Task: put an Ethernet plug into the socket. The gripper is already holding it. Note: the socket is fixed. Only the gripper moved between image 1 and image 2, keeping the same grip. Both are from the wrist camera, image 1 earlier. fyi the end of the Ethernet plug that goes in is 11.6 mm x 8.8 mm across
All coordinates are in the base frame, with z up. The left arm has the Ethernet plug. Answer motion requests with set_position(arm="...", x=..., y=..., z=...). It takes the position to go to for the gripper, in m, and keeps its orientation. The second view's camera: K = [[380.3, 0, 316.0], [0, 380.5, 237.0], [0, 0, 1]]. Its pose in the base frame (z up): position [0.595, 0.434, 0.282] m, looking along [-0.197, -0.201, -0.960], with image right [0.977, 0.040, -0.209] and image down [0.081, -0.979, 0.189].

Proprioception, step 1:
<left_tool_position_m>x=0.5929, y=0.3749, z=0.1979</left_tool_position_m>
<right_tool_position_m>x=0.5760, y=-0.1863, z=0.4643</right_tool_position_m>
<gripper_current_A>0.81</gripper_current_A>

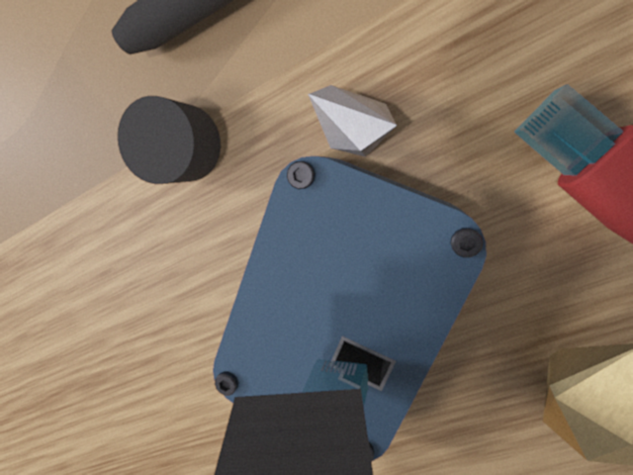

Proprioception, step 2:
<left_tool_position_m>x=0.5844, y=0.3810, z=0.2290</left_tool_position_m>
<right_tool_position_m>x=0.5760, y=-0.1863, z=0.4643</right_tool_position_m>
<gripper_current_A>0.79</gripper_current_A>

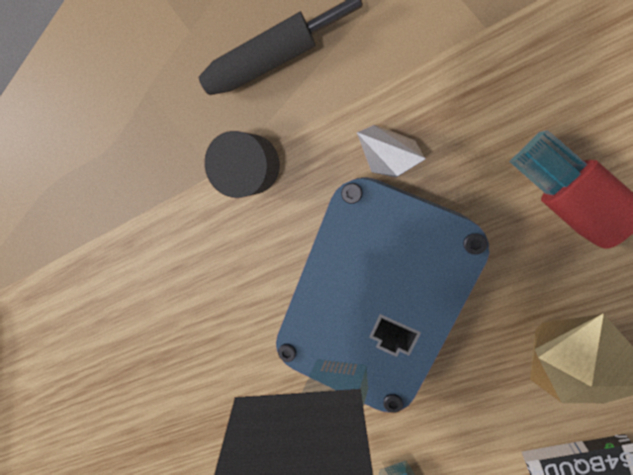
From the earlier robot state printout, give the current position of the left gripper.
x=0.5844, y=0.3810, z=0.2290
